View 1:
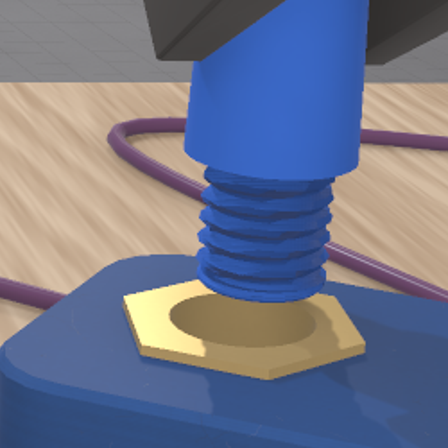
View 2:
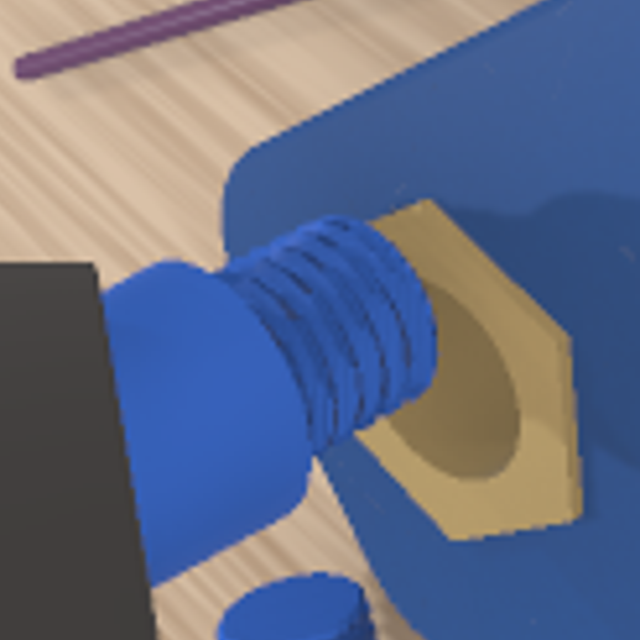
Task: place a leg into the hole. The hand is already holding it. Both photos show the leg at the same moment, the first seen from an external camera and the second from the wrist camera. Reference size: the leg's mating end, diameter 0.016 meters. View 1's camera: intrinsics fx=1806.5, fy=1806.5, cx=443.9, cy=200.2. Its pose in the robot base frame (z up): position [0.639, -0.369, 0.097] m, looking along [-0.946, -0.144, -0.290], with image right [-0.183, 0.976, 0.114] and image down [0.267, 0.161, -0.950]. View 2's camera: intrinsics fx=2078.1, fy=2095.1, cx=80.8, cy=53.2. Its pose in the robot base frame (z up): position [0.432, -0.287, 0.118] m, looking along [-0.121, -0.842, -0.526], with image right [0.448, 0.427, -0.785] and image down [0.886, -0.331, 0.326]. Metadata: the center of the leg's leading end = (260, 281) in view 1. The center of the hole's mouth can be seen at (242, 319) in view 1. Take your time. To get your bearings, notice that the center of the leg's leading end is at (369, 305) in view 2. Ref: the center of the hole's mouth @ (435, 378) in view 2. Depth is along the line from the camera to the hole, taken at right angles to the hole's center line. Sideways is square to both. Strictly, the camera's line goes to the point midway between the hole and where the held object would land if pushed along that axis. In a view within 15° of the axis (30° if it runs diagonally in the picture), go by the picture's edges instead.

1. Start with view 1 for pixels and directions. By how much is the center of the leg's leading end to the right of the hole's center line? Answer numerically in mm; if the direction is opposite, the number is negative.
2
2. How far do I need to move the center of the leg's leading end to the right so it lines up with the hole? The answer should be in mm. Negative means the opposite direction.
-2
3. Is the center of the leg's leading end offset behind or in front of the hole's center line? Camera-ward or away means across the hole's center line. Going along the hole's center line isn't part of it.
behind
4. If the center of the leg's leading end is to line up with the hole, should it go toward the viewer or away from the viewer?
toward
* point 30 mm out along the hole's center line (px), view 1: (264, 70)
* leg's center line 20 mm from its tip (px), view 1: (274, 121)
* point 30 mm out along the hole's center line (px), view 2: (138, 553)
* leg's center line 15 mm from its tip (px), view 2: (225, 385)
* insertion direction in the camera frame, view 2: [0.79, -0.33, 0.53]
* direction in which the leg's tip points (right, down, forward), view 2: [0.79, -0.33, 0.53]
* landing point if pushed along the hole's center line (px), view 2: (390, 294)
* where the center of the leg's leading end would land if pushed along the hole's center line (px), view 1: (258, 299)
